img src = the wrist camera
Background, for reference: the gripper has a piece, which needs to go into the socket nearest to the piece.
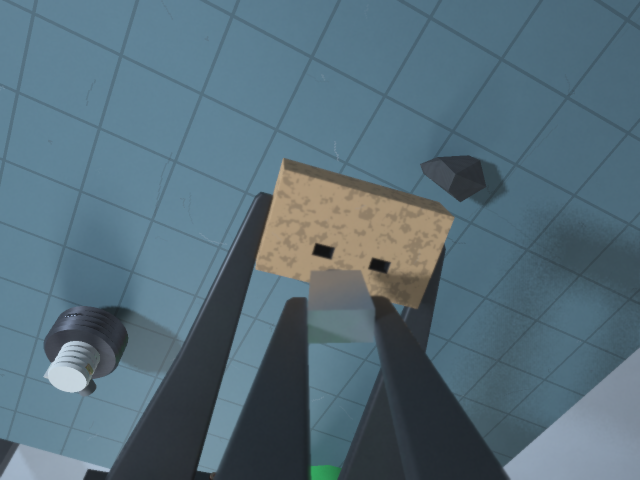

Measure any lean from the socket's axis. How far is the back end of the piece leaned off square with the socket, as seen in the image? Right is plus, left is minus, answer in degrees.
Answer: -3°

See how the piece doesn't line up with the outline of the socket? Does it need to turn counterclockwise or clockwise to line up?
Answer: clockwise

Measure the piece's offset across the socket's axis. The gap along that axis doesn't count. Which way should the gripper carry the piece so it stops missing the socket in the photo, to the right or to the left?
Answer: It should carry it to the left.

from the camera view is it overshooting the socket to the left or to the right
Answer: to the right

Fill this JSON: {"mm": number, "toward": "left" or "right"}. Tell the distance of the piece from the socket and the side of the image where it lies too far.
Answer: {"mm": 2, "toward": "right"}

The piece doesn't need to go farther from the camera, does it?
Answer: No, it doesn't.

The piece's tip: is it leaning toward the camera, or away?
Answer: toward
